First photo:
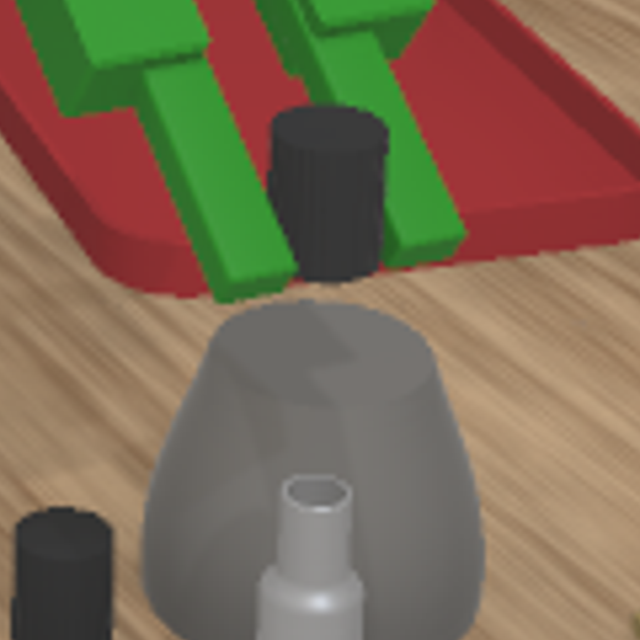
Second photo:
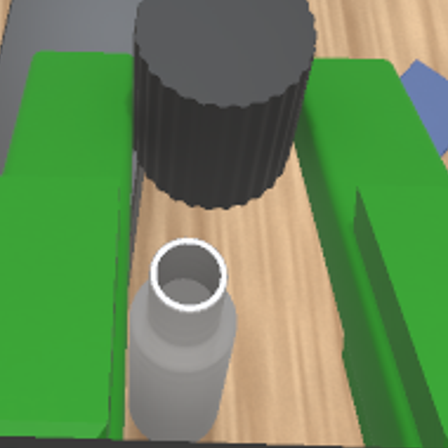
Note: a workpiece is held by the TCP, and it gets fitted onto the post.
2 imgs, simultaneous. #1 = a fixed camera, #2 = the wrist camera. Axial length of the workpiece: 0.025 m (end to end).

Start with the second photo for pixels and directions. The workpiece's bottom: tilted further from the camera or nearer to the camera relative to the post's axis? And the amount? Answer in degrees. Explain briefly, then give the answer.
Bottom at [211, 137]
20 mm back along its center line: [222, 52]
If it were straight, that would be at [222, 52]
The difference has a component of 0.0 px nearer to the camera
At about 7.34 px/mm, that's 0.0 / 7.34 = 0.0 mm
Its back end leans asin(0.0 / 20) = 0° that way
=> 0°

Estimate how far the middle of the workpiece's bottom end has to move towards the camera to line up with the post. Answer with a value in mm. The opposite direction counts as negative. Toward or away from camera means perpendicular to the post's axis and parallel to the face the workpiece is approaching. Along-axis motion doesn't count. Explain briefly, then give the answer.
The second photo: bottom at [211, 137], post at [188, 273]
The first photo: bottom at [322, 257], post at [316, 491]
Let g be the gap along the axis, d the offset away from the second photo's camera, and s the offset to the right in the second photo
s ≈ 0.8 mm
In the second photo it looks 17.2 mm out along the axis: 0.38 g + 0.92 d - 0.01 s = 17.2
In the first photo it looks 40.1 mm out along the axis: 0.86 g - 0.47 d - 0.21 s = 40.1
Solving: g = 46.5 mm, d = -0.5 mm
=> -0.5
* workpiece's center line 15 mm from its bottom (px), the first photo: [326, 180]
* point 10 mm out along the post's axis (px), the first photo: [319, 442]
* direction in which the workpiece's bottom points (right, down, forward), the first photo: [0.01, 0.94, 0.35]
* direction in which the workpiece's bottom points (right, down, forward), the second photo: [0.00, 0.59, 0.80]
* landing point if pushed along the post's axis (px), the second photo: [193, 277]
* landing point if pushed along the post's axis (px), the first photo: [311, 490]
